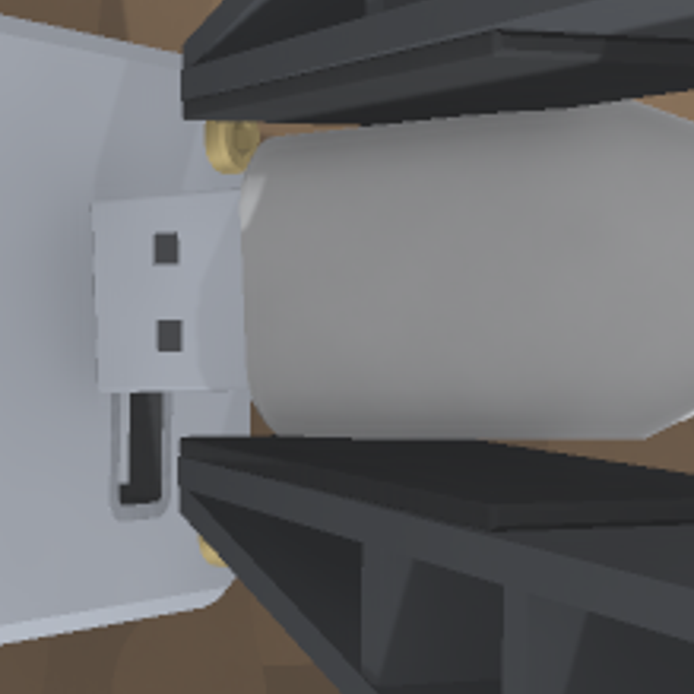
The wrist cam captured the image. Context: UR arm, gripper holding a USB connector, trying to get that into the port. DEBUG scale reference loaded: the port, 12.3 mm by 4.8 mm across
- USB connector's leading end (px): [112, 296]
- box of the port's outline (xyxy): [118, 312, 164, 506]
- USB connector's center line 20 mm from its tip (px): [398, 280]
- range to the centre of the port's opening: 12.8 cm
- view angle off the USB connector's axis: 54°
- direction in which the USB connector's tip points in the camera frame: [-0.80, 0.05, 0.60]
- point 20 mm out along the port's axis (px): [421, 421]
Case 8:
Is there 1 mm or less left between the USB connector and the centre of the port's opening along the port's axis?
yes
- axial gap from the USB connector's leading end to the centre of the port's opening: 0.4 mm
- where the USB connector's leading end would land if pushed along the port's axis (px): [107, 296]
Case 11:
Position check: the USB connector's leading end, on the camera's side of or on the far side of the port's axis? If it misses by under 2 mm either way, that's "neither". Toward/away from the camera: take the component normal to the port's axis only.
camera's side
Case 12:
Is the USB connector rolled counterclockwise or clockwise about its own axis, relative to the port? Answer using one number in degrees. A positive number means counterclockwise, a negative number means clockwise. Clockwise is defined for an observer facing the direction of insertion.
2
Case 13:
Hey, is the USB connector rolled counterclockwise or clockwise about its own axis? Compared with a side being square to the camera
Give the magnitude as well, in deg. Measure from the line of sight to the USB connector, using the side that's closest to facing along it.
2° clockwise
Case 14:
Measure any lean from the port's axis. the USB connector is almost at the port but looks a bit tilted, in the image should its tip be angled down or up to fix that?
its tip should be angled up.
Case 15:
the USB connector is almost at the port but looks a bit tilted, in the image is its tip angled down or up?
its tip is angled down.
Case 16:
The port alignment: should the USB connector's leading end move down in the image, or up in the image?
down
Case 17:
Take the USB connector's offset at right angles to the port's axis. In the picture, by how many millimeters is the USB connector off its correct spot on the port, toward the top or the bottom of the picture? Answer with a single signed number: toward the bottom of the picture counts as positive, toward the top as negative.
-7.1 mm
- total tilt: 3°
